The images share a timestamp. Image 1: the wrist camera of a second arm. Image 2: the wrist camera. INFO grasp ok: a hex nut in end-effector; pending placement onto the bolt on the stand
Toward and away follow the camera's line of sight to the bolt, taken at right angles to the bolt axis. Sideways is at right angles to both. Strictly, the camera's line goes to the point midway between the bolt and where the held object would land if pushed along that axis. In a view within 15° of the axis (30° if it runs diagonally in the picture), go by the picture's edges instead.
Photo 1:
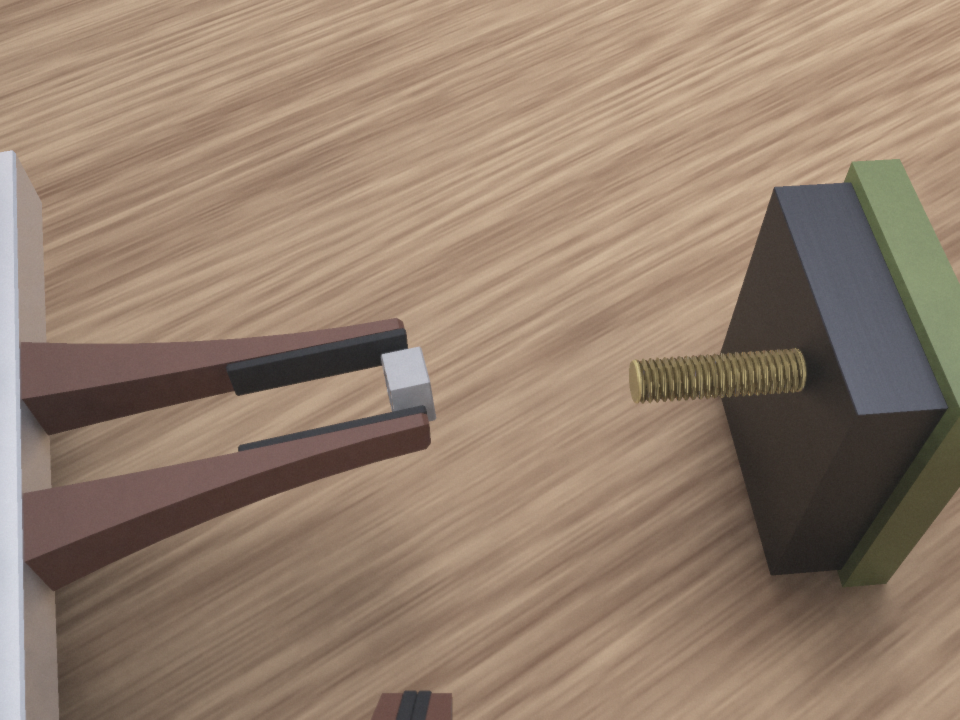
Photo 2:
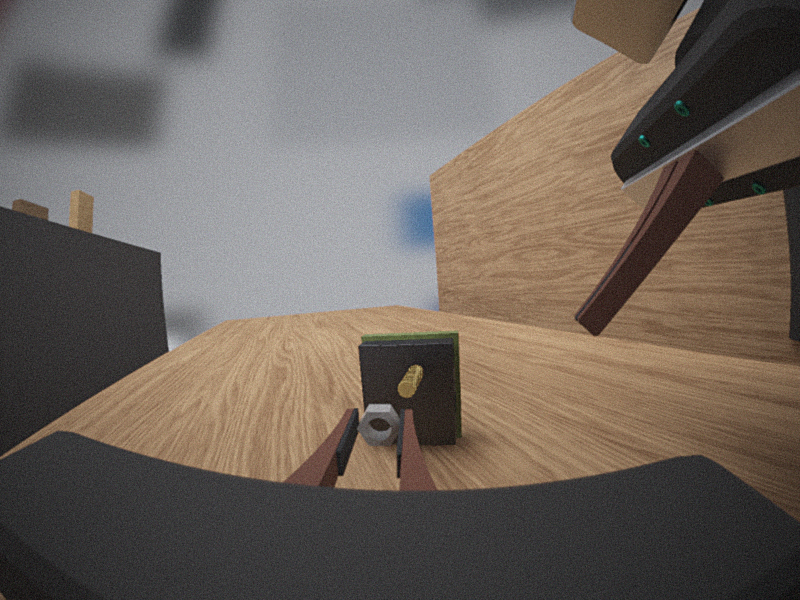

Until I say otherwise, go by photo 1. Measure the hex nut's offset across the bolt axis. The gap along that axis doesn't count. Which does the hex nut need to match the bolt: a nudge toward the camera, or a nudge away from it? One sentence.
It needs a nudge toward the camera.
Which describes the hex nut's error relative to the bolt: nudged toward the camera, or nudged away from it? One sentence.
It's nudged away from the camera.
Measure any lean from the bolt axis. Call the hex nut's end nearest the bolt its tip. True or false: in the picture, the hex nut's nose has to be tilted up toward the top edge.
False
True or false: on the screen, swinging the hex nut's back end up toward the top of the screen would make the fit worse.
False
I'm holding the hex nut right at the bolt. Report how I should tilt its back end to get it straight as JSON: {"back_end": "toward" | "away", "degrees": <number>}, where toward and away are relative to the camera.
{"back_end": "away", "degrees": 3.7}
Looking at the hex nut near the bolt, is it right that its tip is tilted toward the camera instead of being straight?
No
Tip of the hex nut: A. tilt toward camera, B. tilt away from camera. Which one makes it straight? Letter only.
A
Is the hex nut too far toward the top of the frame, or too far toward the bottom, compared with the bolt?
Too far toward the top
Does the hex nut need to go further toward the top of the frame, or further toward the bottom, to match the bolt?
Further toward the bottom
